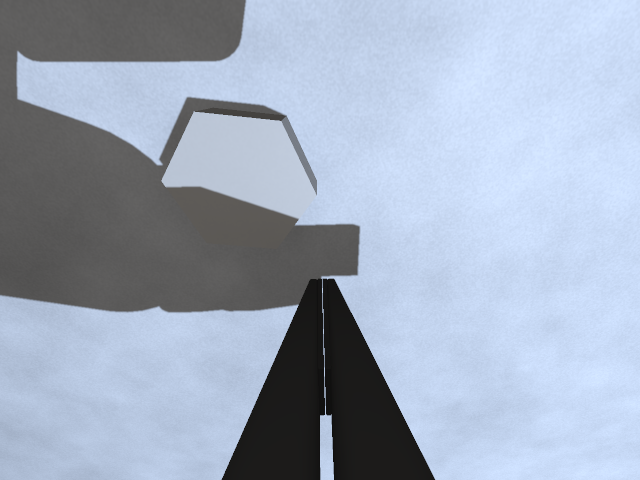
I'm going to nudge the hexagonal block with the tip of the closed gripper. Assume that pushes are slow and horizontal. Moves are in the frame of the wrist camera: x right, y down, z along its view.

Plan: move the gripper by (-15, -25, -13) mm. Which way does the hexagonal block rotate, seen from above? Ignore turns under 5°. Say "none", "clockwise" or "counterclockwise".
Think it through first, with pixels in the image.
The push goes from (322, 299) to (269, 220).
In the image, it goes mostly up.
The center of mass is at (245, 180).
The push's line passes through the center of mass.
Pushing up, through the center of mass, slides it with almost no turn.
Answer: none

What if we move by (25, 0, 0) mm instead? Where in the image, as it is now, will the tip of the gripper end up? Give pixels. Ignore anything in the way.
(400, 299)
